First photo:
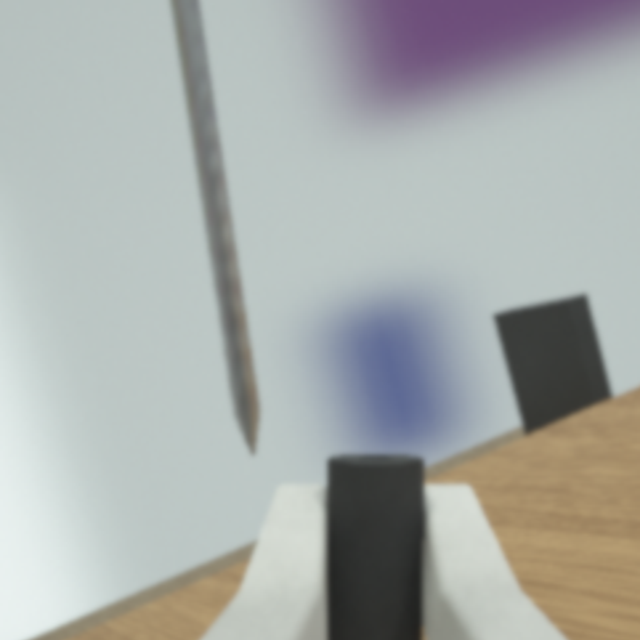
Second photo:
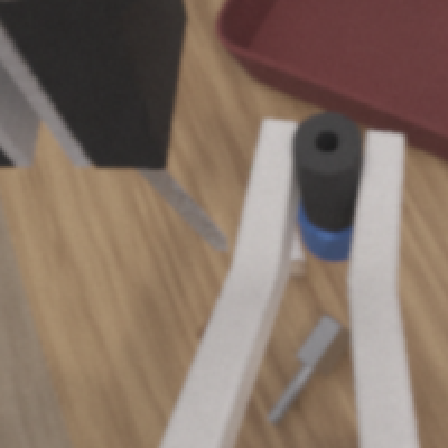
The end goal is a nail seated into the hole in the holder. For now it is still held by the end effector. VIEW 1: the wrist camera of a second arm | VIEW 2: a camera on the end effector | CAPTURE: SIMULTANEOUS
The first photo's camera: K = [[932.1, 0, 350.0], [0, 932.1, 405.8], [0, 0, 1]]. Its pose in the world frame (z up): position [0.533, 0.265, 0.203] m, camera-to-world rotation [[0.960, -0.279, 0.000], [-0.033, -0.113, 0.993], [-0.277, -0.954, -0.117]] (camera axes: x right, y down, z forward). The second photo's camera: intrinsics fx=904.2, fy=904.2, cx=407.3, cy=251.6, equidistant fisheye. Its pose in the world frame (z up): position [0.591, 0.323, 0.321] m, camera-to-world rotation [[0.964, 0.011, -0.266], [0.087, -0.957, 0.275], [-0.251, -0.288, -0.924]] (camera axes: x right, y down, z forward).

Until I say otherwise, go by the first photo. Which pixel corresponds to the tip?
[253, 454]
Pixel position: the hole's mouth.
[375, 457]
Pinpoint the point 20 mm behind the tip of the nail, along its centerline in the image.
[224, 265]
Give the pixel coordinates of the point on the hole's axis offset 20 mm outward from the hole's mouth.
[375, 304]
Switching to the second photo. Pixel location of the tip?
[226, 249]
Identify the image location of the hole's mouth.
[327, 141]
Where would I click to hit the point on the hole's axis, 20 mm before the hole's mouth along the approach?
[321, 84]
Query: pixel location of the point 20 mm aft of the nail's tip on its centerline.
[187, 208]
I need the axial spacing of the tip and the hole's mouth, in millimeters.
2.3
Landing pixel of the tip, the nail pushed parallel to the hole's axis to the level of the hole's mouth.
[228, 254]
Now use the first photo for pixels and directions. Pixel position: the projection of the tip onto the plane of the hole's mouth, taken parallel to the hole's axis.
[253, 476]
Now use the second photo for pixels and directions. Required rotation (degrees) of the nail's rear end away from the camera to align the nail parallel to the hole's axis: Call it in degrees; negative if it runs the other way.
1
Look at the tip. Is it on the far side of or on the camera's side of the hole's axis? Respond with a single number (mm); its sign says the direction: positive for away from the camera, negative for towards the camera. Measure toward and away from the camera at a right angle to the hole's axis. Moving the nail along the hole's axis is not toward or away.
-16.8
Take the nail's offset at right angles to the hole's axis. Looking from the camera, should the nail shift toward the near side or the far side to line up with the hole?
Far side
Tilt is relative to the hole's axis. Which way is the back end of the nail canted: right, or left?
It's canted left.
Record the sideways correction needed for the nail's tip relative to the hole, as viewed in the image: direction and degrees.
Left, 9°
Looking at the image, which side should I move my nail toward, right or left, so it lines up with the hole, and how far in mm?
Right, 21.4 mm
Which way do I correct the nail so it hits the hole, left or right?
right
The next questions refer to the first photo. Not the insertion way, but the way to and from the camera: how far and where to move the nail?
23.1 mm farther from the camera
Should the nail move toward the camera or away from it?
away
